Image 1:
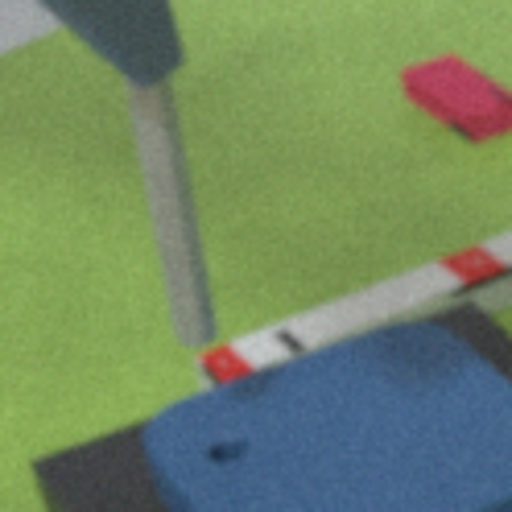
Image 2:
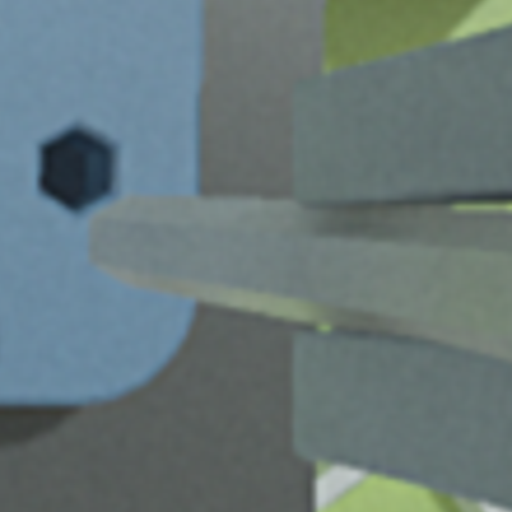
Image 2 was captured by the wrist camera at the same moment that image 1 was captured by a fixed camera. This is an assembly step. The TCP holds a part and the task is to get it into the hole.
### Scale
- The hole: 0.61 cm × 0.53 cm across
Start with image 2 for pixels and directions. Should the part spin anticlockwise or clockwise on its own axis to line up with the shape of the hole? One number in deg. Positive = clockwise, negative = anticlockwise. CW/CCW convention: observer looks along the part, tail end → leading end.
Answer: 0.9

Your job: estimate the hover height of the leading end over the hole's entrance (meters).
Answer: 0.0144

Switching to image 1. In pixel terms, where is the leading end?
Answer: (197, 339)

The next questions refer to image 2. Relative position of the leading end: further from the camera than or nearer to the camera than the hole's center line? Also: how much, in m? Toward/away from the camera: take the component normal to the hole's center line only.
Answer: 0.0016 m nearer

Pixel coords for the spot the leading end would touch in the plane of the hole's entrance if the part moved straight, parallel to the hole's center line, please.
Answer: (61, 242)

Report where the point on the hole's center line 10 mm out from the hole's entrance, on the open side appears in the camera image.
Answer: (123, 163)

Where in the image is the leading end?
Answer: (127, 239)

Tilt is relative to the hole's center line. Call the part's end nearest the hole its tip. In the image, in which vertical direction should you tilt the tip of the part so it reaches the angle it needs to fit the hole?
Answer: Down

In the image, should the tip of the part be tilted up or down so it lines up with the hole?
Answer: down

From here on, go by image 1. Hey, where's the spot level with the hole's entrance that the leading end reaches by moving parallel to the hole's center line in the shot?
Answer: (220, 429)

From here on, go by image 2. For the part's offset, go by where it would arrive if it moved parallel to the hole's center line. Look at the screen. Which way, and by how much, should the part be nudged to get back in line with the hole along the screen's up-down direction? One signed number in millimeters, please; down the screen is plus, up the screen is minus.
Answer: -4.9 mm

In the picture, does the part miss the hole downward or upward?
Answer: It misses downward in the picture.

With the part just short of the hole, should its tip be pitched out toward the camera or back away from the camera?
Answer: Out toward the camera

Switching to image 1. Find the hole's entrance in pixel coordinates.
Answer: (227, 448)

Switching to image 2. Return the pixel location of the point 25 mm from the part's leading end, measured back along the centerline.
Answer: (246, 254)

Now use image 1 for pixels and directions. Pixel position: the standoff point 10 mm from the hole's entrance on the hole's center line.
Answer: (211, 386)

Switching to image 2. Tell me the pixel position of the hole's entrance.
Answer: (77, 169)

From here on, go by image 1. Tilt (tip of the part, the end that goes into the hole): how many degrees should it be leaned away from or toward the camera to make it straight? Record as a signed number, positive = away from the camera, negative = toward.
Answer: 3.5°

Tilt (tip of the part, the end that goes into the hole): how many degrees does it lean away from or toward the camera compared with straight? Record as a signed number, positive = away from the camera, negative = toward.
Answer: -3.5°

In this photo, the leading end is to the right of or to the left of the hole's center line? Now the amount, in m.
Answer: 0.0003 m left
